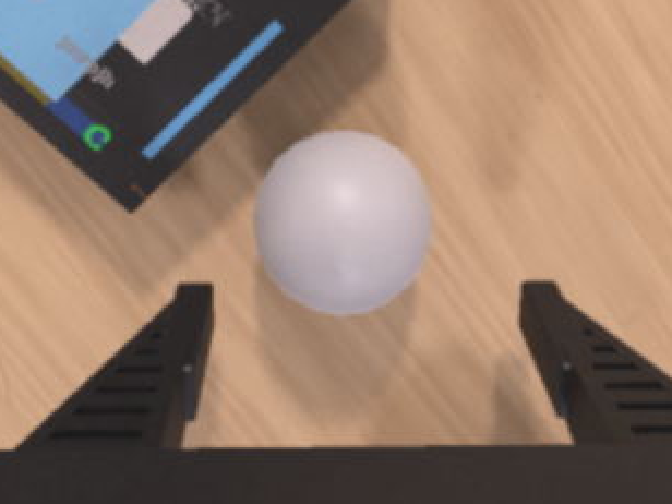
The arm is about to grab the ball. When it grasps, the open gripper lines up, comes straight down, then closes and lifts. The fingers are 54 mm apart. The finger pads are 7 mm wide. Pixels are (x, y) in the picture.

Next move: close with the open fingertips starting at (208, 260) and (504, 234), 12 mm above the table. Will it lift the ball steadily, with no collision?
Yes
